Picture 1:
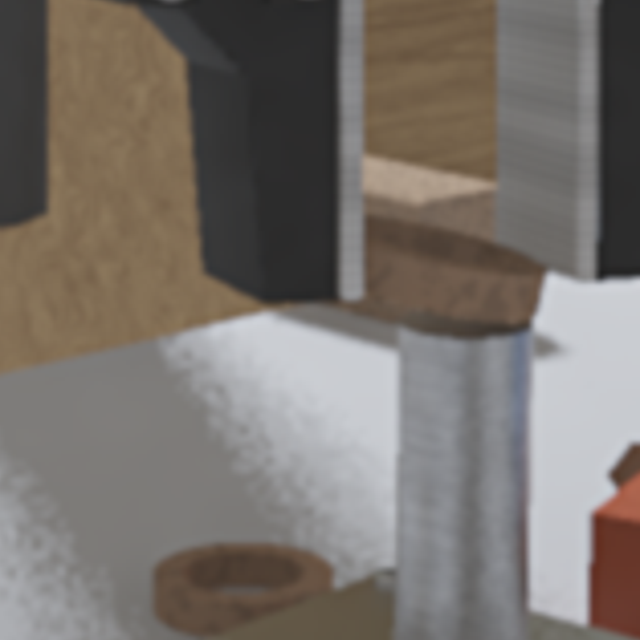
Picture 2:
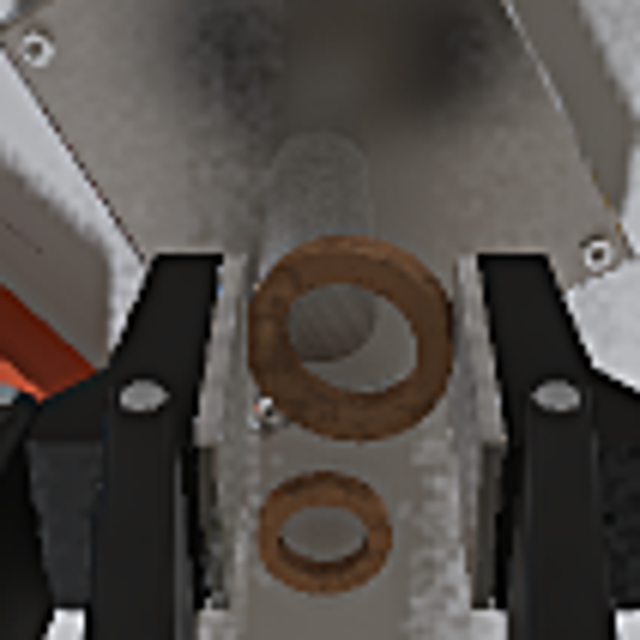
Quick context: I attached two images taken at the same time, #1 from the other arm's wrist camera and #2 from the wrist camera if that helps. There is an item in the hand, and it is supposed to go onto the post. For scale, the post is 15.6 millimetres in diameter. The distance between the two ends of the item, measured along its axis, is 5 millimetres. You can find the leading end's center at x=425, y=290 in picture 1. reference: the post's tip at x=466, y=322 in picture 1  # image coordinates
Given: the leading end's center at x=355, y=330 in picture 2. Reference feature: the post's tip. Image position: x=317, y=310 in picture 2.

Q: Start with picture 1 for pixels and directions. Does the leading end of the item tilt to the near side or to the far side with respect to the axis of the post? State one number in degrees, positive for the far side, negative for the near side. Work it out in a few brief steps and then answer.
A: If it were straight, the item would be seen about 76° from end-on
It's seen about 80° from end-on
Its rear end leans 80 - 76 = 4° to the far side, so its leading end points to the near side
So: -4
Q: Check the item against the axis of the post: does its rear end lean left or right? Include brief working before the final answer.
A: Leading end at x=425, y=290
10 mm back along its center line: x=444, y=205
If it were straight, that would be at x=426, y=204
The difference has a component of 18.4 px right
At about 8.82 px/mm, that's 18.4 / 8.82 = 2.1 mm
Its rear end leans asin(2.1 / 10) = 12° that way, so its leading end points left
So: Right
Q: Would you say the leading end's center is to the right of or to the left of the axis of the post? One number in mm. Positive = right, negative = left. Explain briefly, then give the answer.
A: Leading end at x=425, y=290, post at x=466, y=322
Gap along the axis ≈ 3.9 mm
Pushed straight on, it lands at x=424, y=323
Its miss has a component of 41.4 px left
Scale that way ≈ 8.76 px/mm
Offset = 41.4 / 8.76 = 4.7 mm
So: -4.7
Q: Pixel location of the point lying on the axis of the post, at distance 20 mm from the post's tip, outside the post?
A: x=468, y=151
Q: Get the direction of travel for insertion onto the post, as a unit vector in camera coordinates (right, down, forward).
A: [-0.01, 0.99, 0.14]
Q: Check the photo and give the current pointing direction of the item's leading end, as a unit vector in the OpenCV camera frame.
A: [-0.22, 0.97, 0.07]
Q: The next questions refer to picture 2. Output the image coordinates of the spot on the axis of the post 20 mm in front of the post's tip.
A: x=316, y=389
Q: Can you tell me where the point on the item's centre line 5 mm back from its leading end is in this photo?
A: x=347, y=348
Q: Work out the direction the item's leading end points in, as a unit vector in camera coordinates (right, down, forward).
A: [0.20, -0.43, 0.88]
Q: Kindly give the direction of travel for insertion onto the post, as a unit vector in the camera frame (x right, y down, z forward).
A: [-0.02, -0.46, 0.89]
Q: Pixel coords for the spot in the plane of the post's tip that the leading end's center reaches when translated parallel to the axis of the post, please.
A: x=354, y=315
